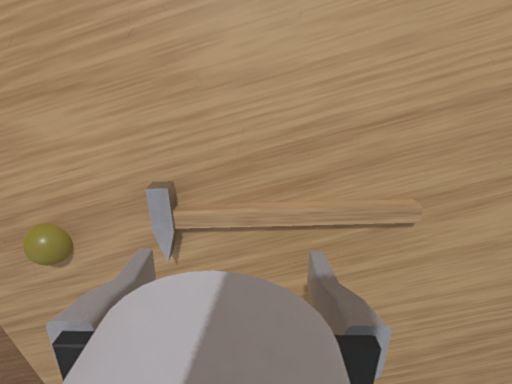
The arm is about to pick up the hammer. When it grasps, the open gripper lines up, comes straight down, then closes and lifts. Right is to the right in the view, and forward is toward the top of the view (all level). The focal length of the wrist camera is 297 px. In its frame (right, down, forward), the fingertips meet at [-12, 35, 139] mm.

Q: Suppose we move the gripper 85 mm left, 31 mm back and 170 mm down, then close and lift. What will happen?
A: It's held firmly, and lifts cleanly.

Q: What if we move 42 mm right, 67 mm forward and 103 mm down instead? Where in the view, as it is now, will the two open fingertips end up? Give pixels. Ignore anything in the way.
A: [248, 99] and [349, 101]

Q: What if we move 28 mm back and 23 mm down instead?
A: [173, 283] and [298, 285]
